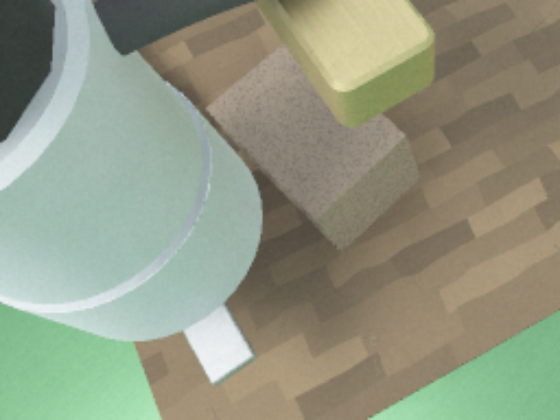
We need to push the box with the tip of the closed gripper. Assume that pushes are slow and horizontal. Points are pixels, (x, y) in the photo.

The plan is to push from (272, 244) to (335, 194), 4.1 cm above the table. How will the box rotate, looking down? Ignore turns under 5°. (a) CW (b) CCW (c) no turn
b
